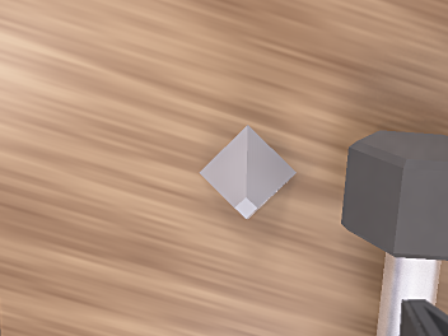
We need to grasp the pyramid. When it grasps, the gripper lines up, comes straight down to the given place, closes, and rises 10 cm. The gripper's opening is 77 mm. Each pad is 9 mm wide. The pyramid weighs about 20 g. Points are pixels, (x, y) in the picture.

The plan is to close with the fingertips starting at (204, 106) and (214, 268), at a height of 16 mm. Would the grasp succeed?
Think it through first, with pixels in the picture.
Way in: clear.
The fingers overlap it by 11 mm from their tips.
They meet a corner or a slope.
That's too steep for friction to hold.
Answer: No
